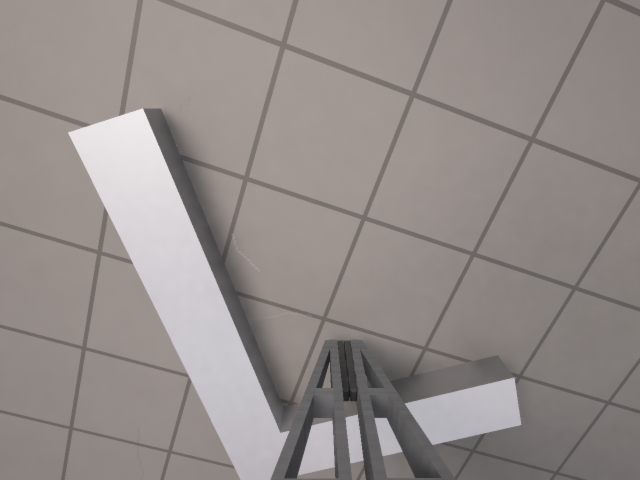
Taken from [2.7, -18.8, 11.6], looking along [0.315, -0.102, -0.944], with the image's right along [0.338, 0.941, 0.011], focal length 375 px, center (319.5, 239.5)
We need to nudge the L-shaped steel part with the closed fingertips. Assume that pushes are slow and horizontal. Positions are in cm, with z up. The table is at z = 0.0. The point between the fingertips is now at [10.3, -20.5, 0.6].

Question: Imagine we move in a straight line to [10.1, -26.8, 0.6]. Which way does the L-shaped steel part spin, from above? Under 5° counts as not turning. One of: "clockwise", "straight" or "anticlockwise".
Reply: straight
